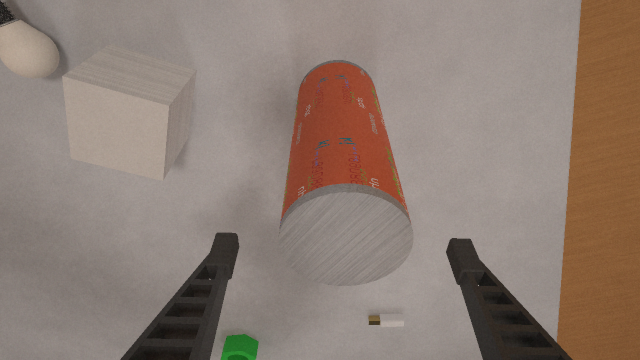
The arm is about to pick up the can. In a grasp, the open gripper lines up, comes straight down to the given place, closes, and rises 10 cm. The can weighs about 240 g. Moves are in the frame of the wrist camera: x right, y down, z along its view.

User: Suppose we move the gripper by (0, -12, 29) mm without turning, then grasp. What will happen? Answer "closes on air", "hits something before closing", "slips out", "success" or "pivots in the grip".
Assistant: success

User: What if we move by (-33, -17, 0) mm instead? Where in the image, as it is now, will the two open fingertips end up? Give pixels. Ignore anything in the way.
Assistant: (151, 194) and (360, 199)

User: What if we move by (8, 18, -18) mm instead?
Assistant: (251, 304) and (491, 309)
